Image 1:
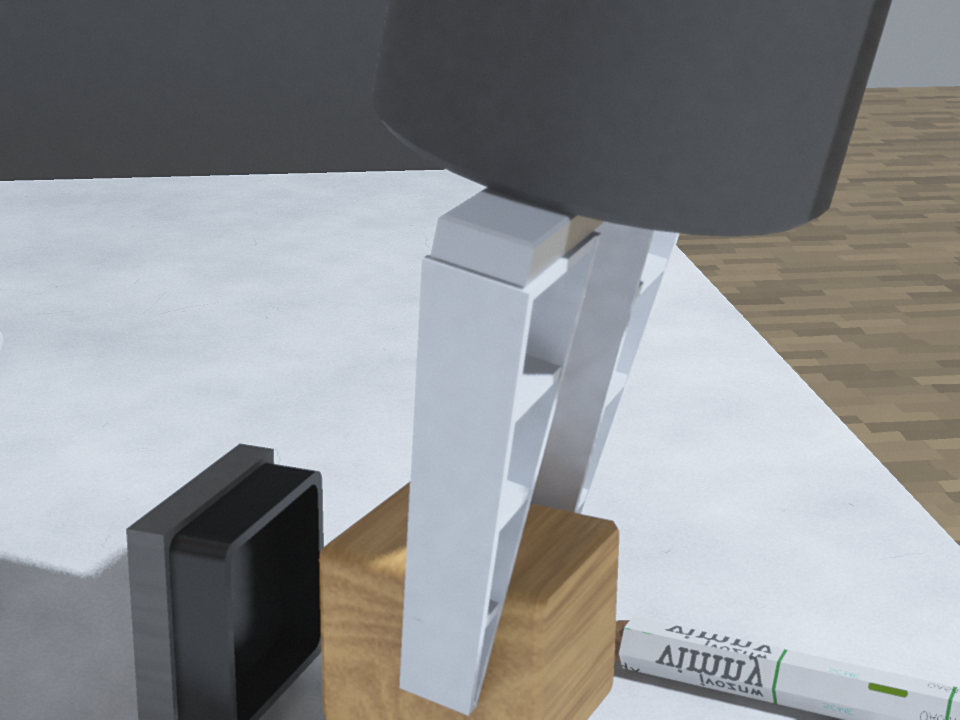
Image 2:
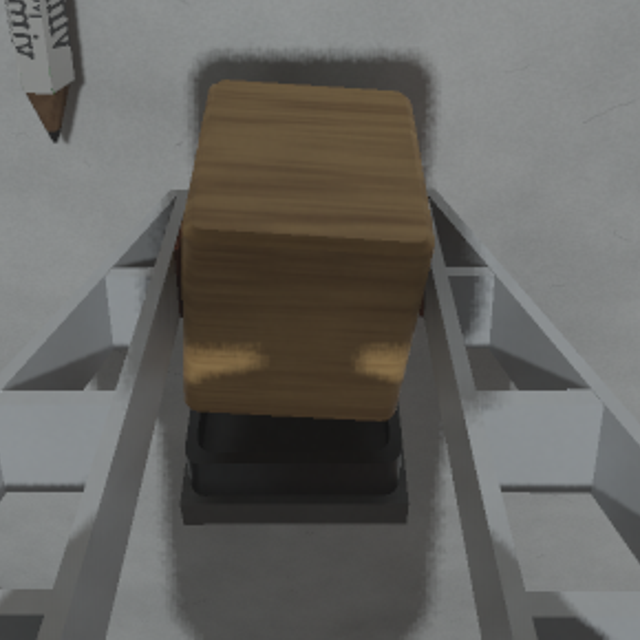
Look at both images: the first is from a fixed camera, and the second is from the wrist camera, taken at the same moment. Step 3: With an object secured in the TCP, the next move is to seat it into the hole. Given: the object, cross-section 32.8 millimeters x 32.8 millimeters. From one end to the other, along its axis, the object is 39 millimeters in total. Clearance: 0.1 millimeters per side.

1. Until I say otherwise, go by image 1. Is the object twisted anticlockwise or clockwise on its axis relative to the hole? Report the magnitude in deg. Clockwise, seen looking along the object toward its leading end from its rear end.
0°
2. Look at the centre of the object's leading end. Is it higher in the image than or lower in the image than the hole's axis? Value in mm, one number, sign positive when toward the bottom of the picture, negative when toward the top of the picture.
-3.7
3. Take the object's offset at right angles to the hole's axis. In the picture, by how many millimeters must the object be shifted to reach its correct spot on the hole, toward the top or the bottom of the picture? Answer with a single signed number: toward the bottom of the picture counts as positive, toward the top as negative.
+3.7 mm
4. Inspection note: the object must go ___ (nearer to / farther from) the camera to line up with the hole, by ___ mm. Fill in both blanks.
Farther from, 2.3 mm
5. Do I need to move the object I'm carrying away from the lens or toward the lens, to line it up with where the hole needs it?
I need to move it away from the lens.
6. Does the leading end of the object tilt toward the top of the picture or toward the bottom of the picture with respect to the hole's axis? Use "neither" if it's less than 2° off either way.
up
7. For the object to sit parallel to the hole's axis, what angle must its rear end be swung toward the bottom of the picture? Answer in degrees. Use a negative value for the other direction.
-3
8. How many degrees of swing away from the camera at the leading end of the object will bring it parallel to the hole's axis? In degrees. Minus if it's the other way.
-5
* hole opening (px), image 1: (279, 602)
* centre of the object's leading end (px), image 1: (367, 596)
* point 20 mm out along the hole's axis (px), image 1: (384, 622)
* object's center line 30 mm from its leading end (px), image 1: (528, 635)
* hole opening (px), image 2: (294, 358)
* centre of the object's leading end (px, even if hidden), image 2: (292, 322)
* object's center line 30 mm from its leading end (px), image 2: (305, 197)
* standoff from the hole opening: 16.8 mm
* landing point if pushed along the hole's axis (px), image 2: (294, 381)
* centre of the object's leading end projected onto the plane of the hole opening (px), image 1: (278, 579)
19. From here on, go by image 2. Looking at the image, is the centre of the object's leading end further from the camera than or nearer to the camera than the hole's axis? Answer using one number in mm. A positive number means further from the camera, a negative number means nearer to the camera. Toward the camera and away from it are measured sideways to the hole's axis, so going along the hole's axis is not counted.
-4.3
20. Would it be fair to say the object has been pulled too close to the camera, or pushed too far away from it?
pulled
